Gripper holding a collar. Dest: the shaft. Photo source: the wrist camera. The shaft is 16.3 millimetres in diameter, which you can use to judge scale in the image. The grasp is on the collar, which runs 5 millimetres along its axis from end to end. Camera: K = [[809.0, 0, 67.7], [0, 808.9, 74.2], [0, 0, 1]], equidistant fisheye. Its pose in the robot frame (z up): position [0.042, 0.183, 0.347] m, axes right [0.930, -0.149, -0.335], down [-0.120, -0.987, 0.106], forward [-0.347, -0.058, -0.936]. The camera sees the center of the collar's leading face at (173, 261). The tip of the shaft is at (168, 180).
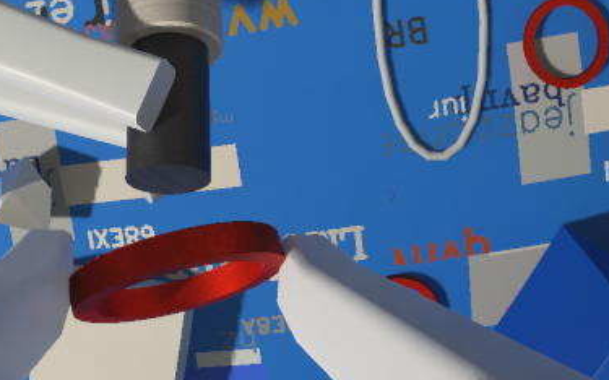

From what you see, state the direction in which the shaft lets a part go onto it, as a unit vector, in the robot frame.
[0.00, 0.84, -0.55]
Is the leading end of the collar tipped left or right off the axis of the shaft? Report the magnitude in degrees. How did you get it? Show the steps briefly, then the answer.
Leading end at (173, 261)
10 mm back along its center line: (187, 320)
If it were straight, that would be at (171, 322)
The difference has a component of 16.0 px right
At about 6.37 px/mm, that's 16.0 / 6.37 = 2.5 mm
Its rear end leans asin(2.5 / 10) = 14° that way, so its leading end points left
=> left, 14 deg
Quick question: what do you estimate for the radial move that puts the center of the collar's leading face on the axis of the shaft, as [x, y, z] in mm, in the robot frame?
[-5.4, -9.0, -13.7]
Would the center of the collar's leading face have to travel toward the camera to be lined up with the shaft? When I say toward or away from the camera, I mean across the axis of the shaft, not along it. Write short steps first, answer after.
Leading end at (173, 261), shaft at (168, 180)
Gap along the axis ≈ 20.5 mm
Pushed straight on, it lands at (174, 144)
Its miss has a component of 35.4 px toward the camera
Scale that way ≈ 2.06 px/mm
Offset = 35.4 / 2.06 = 17.2 mm
=> no
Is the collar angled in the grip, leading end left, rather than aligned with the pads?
yes
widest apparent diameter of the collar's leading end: 216 px
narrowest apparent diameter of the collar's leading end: 54 px
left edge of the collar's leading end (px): (67, 285)
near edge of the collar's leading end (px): (174, 230)
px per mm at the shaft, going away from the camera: 1.8
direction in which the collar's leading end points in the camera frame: [-0.19, -0.85, 0.48]
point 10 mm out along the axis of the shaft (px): (167, 230)
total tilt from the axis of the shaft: 15 deg
